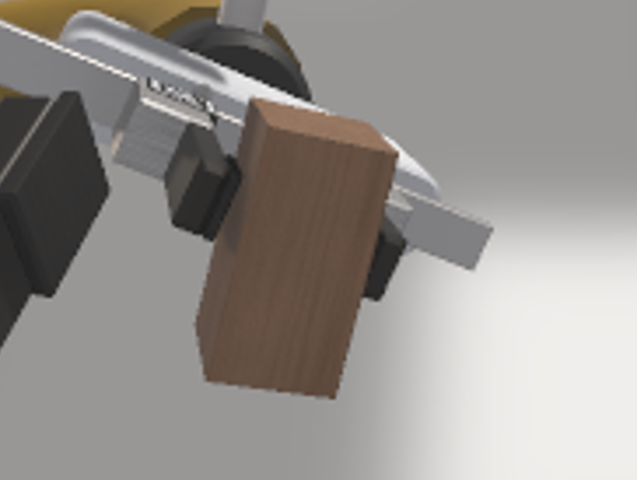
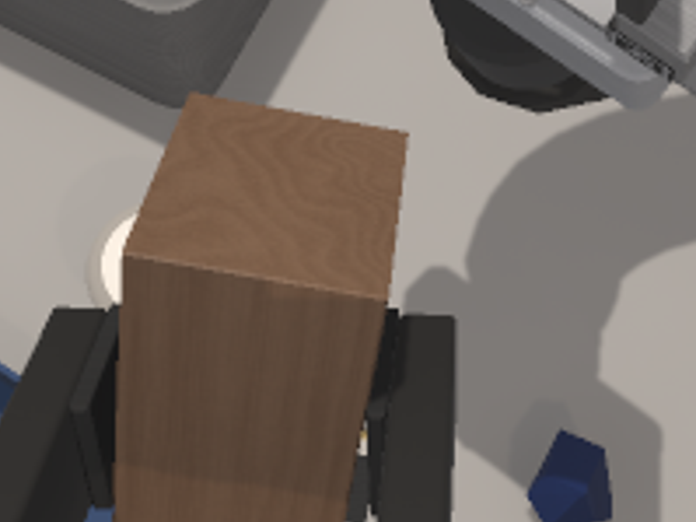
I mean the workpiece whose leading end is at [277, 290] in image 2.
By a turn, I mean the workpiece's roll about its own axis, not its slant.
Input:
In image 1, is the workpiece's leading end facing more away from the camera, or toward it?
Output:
Toward
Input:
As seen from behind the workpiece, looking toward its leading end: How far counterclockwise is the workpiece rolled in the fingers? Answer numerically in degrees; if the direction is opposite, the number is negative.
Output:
-11
